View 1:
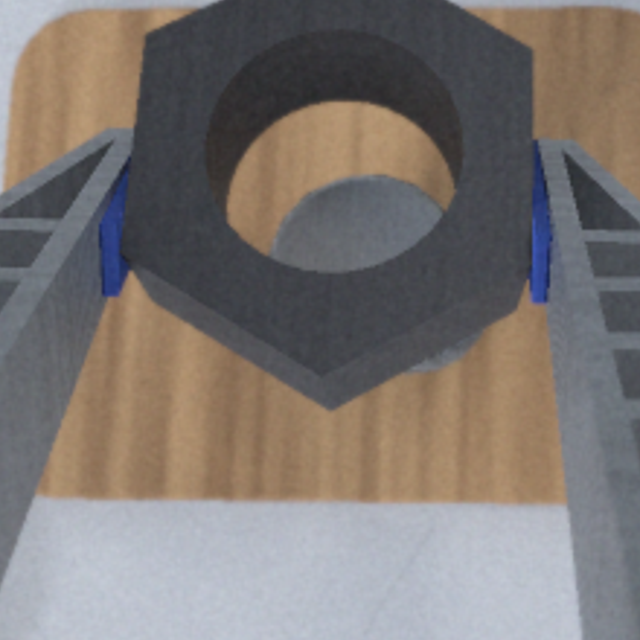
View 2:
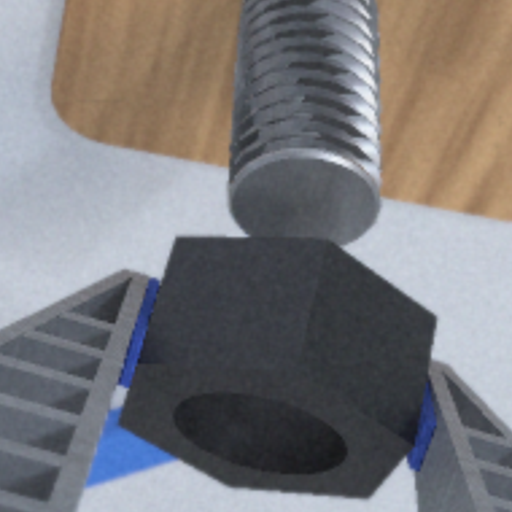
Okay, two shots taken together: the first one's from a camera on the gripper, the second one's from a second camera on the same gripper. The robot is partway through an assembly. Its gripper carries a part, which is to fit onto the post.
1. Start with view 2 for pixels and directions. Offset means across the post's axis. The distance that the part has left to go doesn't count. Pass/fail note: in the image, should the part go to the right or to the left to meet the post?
To the right
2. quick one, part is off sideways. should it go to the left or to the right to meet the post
to the right
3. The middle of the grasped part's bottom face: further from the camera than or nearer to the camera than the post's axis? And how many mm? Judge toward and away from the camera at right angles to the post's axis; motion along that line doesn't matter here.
further, 5.6 mm
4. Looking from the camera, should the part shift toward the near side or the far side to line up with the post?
Near side
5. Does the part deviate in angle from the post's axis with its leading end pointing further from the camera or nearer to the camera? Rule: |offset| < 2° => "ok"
nearer
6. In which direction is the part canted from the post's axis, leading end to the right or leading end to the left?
right
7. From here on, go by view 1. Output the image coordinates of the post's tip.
[363, 270]
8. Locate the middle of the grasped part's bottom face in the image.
[342, 207]
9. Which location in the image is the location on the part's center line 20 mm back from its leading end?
[335, 148]
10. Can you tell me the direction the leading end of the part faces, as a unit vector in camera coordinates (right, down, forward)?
[-0.10, 0.37, 0.92]
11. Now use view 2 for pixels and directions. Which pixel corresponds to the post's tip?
[303, 207]
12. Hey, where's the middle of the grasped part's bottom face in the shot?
[290, 310]
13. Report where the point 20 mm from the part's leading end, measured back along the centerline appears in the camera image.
[260, 432]
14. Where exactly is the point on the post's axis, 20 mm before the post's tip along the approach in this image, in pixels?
[301, 313]
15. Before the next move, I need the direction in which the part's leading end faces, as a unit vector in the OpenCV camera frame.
[0.21, -0.83, 0.51]
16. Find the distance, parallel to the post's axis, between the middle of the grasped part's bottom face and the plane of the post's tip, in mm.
15.2 mm
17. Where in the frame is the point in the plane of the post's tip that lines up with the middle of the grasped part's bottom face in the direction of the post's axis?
[292, 231]
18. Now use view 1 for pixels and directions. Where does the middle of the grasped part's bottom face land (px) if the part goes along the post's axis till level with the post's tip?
[366, 221]
